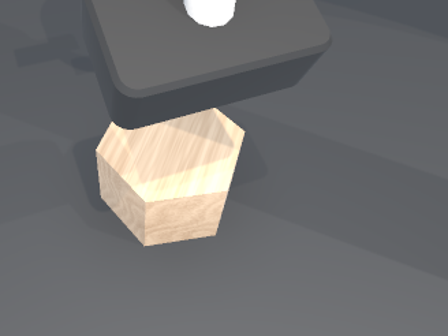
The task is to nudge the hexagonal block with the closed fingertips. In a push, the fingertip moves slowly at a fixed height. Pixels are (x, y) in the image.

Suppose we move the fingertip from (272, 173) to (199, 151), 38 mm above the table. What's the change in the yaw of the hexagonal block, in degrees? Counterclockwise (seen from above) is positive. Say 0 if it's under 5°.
0

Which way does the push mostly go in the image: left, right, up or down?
left
